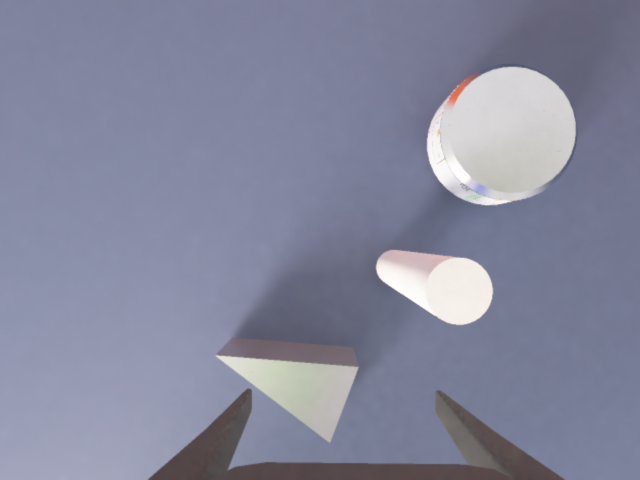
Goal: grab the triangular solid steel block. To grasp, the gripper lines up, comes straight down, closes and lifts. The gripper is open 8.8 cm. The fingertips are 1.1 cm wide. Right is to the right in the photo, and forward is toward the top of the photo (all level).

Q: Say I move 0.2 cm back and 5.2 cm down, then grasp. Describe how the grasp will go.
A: A finger hits the triangular solid steel block on the way in.

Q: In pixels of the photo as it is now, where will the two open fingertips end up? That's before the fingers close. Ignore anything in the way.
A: (269, 365) and (409, 366)

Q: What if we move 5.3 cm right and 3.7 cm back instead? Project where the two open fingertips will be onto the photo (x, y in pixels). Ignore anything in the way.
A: (361, 476) and (546, 478)

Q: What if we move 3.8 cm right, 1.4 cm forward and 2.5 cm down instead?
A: (329, 353) and (489, 355)

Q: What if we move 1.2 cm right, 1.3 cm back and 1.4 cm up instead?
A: (273, 444) and (474, 446)
